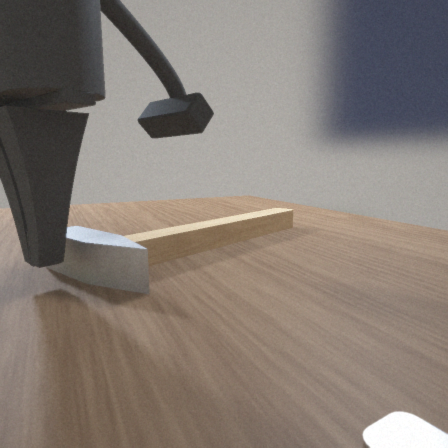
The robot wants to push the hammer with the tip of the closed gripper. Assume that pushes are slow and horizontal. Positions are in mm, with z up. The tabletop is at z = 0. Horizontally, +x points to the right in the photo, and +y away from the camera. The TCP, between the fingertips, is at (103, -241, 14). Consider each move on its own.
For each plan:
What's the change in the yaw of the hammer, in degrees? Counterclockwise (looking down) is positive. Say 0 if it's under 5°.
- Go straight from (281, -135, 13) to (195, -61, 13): 27
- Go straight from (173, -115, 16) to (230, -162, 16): -31
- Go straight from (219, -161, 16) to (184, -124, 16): 23
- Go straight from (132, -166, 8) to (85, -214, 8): 37
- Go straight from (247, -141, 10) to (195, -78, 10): 25
